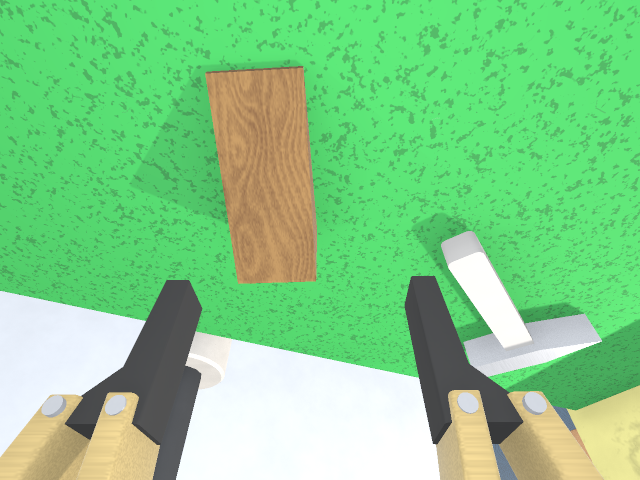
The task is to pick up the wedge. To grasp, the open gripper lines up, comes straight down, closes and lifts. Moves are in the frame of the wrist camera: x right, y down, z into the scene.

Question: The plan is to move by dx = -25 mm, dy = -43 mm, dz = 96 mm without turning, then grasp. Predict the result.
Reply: It's held firmly, and lifts cleanly.

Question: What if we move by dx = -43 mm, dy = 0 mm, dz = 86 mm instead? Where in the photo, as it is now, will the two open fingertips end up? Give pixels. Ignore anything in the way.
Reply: [175, 271] and [296, 269]

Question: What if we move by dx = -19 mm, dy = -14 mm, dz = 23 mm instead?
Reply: [169, 252] and [344, 249]

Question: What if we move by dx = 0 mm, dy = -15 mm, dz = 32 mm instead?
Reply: [223, 248] and [388, 245]

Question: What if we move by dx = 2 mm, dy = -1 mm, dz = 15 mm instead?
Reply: [216, 287] and [403, 284]
